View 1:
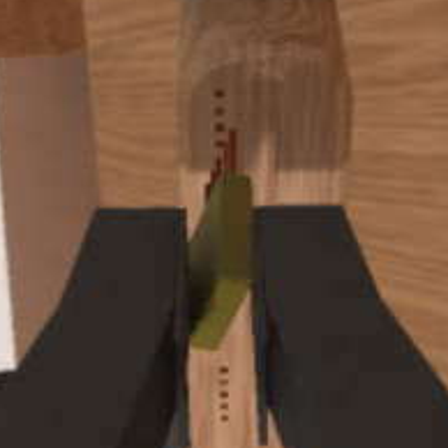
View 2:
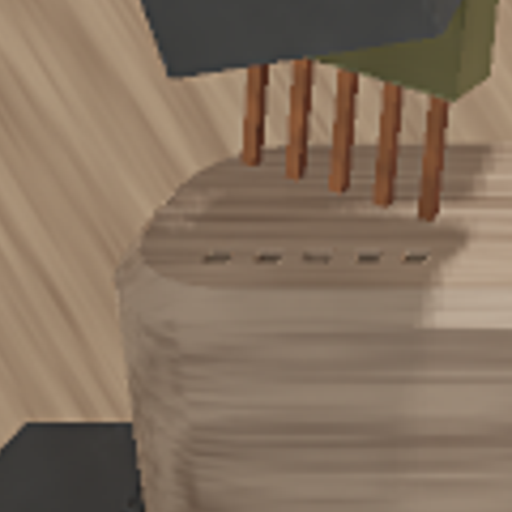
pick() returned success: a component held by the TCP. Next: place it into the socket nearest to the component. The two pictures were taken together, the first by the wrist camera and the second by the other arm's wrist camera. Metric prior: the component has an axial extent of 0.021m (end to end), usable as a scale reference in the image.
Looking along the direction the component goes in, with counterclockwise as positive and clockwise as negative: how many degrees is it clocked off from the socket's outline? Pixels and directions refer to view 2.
-17°
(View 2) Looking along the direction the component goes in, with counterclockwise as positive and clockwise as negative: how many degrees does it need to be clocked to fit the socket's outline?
17°
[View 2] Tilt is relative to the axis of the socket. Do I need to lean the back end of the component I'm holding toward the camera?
No.
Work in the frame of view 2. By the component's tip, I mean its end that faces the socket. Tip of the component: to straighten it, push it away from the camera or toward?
Toward
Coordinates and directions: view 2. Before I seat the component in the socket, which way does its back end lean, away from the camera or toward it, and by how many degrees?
Toward the camera, by 4 degrees.
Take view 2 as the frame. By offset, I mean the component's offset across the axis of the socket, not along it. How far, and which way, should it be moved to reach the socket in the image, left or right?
1.4 mm left
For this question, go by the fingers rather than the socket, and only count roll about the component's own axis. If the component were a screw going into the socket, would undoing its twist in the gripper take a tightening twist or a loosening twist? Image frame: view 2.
It would take a loosening twist of 17 degrees.
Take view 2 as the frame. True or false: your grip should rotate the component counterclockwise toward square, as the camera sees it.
True
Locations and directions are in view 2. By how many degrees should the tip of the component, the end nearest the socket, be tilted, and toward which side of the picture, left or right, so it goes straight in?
9° to the right
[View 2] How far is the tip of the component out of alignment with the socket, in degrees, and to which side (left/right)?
9 degrees, left
